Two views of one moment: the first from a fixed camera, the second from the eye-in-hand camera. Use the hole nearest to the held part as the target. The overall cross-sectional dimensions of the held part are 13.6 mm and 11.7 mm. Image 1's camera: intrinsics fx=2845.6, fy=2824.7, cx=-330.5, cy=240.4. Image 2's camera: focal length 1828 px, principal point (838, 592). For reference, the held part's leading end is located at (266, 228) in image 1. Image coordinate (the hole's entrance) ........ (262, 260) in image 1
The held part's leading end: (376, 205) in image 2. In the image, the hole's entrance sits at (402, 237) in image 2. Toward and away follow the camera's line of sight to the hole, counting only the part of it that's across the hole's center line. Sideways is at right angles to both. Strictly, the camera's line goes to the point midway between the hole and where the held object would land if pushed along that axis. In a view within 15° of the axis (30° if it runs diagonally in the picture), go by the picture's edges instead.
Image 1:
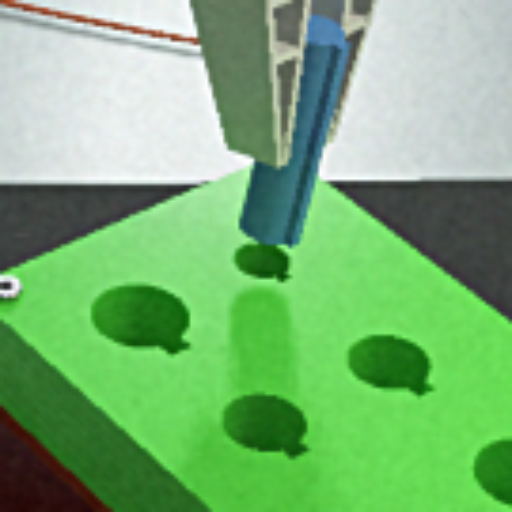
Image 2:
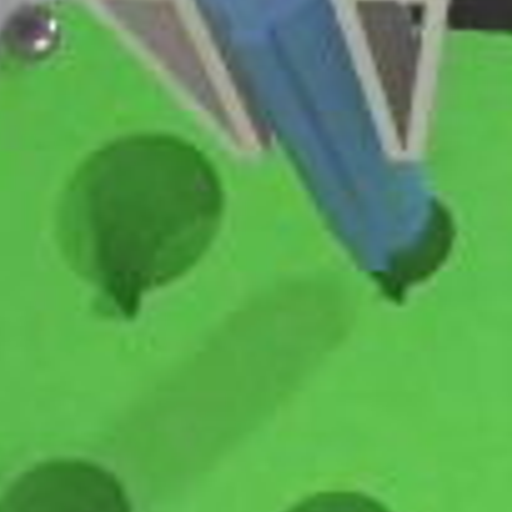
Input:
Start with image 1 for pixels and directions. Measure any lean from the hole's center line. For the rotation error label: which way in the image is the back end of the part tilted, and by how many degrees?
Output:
Right, 6°
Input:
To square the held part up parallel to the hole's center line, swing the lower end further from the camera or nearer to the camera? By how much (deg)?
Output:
6° further
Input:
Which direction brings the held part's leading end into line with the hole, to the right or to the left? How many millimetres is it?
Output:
0.1 mm left
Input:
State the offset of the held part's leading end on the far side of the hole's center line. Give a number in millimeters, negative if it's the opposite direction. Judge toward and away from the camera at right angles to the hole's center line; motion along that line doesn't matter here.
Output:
-0.1
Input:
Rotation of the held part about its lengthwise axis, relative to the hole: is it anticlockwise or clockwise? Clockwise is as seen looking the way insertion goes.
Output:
anticlockwise
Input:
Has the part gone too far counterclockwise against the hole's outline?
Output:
Yes
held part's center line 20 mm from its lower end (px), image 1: (286, 148)
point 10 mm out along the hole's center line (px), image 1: (266, 223)
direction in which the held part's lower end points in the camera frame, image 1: [-0.08, 0.82, 0.57]
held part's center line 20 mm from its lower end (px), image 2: (334, 119)
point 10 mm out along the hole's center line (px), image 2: (372, 199)
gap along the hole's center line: 8.7 mm
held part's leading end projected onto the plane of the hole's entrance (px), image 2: (402, 238)
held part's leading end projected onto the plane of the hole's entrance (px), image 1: (262, 260)
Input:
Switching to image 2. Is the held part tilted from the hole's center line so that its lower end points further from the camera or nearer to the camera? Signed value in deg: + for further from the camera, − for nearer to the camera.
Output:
6
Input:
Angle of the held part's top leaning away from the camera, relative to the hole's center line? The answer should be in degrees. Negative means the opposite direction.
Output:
-6
